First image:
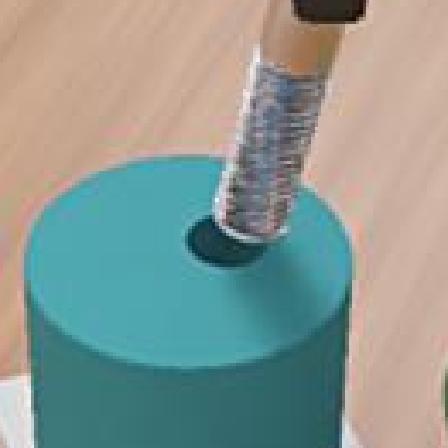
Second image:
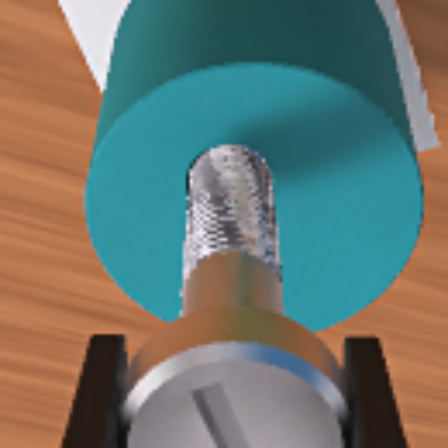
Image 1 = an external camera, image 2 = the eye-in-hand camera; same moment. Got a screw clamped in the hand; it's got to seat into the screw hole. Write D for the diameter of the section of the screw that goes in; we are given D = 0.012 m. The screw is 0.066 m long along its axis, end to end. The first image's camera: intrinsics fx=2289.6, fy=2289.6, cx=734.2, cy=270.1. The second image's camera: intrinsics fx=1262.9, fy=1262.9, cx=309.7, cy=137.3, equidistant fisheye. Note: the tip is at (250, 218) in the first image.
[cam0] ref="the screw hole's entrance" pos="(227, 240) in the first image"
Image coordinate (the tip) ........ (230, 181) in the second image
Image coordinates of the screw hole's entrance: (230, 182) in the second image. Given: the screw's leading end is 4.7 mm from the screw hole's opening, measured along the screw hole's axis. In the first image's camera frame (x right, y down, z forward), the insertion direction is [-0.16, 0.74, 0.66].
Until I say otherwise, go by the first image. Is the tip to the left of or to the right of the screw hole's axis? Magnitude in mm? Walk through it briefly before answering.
Tip at (250, 218), screw hole at (227, 240)
Gap along the axis ≈ 4.7 mm
Pushed straight in, it lands at (249, 241)
Its miss has a component of 22.1 px to the right
Scale that way ≈ 6.44 px/mm
Offset = 22.1 / 6.44 = 3.4 mm
Final answer: right, 3.4 mm

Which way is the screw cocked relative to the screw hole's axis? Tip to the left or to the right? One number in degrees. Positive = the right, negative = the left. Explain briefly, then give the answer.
Tip at (250, 218)
30 mm back along its center line: (291, 72)
If it were straight, that would be at (253, 67)
The difference has a component of 37.4 px to the right
At about 6.83 px/mm, that's 37.4 / 6.83 = 5.5 mm
Its tail end leans asin(5.5 / 30) = 11° that way, so its tip points to the left
Final answer: -11
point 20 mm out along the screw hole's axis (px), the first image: (229, 142)
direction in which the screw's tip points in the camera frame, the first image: [-0.33, 0.72, 0.61]
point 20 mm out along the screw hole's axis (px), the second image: (229, 265)
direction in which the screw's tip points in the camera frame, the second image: [-0.06, -0.36, 0.93]
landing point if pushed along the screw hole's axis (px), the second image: (231, 162)
